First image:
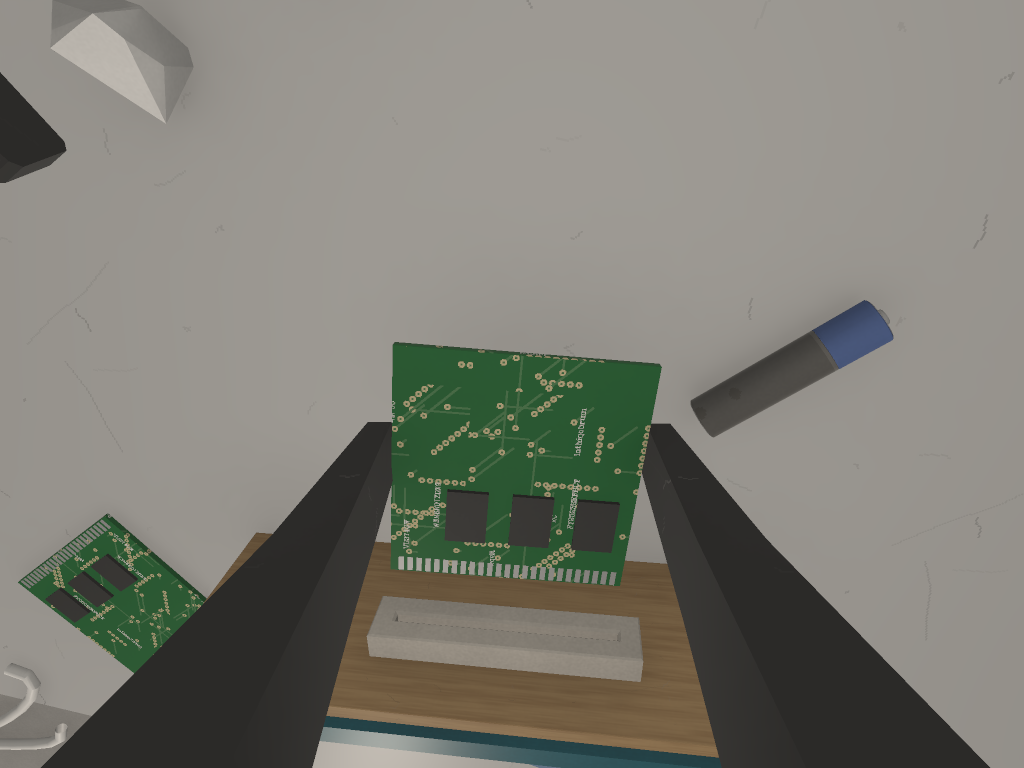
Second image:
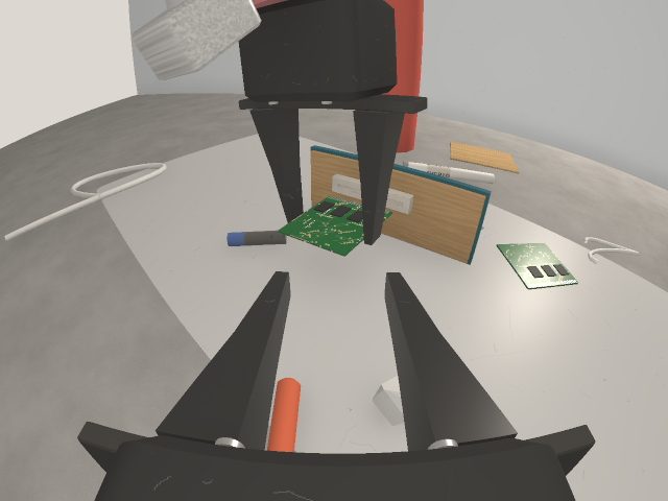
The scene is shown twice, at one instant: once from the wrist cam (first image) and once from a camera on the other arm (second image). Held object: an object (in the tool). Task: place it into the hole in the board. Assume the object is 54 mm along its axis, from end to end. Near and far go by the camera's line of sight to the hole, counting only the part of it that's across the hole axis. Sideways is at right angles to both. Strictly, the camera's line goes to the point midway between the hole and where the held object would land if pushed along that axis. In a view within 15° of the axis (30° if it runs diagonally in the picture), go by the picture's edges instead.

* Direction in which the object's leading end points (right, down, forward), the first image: [-0.08, 0.92, 0.38]
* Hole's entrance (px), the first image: (505,625)
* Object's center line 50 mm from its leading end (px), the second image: (313,239)
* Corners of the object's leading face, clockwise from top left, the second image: (330,195), (391,211), (391,213), (330,197)
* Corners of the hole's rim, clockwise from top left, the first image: (398,612), (617,631), (617,639), (395,619)
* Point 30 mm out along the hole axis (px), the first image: (504,524)
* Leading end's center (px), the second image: (359,204)
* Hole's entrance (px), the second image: (368,194)
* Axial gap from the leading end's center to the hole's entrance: 14 mm
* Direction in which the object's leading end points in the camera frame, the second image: [0.60, -0.51, 0.62]
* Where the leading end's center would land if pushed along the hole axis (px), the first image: (506,619)
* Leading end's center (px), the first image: (505,576)
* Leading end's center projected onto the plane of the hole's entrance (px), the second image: (368,196)

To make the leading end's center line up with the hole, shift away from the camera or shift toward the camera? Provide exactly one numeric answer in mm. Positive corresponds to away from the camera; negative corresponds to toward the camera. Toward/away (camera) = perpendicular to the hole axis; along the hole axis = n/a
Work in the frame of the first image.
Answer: -2

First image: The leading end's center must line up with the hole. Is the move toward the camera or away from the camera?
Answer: Toward
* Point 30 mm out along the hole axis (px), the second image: (347,211)
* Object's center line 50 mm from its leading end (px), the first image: (525,373)

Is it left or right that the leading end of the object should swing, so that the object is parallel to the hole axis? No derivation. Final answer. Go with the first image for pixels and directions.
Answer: Right

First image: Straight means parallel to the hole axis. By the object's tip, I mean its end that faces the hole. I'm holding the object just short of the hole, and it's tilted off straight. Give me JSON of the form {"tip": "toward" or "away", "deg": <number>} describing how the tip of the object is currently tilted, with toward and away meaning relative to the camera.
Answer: {"tip": "toward", "deg": 3}

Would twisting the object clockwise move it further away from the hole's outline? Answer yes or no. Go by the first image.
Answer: No

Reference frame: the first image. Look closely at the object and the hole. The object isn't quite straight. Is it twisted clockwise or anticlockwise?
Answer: anticlockwise

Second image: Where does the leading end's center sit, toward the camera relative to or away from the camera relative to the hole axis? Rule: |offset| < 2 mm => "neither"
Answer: neither

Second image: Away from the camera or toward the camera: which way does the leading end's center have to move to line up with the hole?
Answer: Toward
